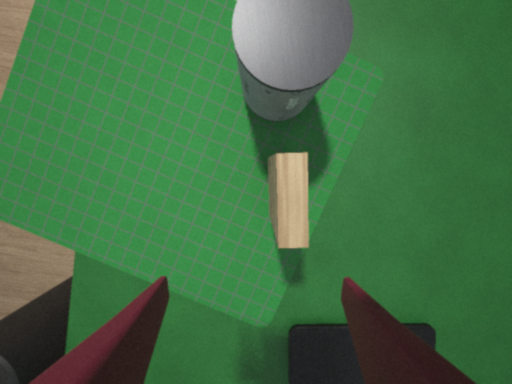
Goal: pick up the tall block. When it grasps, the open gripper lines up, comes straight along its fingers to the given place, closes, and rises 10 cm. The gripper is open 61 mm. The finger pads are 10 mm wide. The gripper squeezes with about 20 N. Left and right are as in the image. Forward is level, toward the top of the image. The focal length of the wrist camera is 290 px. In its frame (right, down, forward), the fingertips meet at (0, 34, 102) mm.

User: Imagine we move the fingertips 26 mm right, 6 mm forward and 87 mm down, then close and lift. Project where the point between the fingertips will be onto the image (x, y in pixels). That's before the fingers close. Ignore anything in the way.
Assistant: (295, 220)

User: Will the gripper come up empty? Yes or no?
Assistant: No
